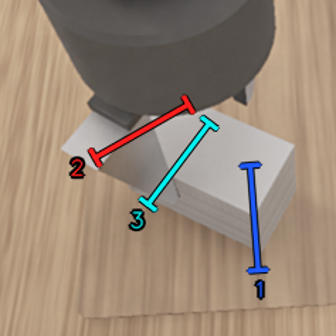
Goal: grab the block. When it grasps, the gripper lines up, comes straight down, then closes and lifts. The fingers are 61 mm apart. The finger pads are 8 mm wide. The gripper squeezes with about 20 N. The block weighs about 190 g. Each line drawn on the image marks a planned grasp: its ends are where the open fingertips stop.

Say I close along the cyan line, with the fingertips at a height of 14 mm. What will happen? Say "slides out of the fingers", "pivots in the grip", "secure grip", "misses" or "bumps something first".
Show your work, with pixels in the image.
Open fingertips: [148, 204] and [209, 123]
Way in: clear.
The fingers overlap it by 42 mm from their tips.
Width at the pads: 43 mm
Once gripped, the pads press on it head-on.
Weight: about 190 g
Center of mass: [206, 168], 21 mm horizontally from the middle of where it's gripped
The pads can hold that.
Answer: secure grip
